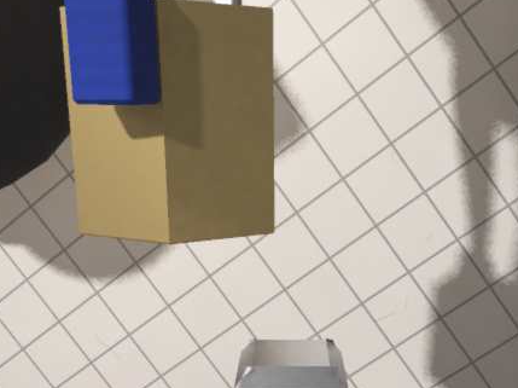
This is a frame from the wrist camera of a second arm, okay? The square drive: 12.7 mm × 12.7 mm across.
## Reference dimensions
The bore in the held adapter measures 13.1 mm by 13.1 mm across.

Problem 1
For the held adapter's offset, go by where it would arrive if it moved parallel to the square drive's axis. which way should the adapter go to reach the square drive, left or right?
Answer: right

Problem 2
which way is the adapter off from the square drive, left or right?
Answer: left

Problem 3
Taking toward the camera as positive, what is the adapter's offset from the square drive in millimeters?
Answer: -27.3 mm

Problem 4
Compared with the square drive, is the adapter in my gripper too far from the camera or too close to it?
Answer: It's too far from the camera.

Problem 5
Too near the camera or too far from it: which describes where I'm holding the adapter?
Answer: Too far from it.
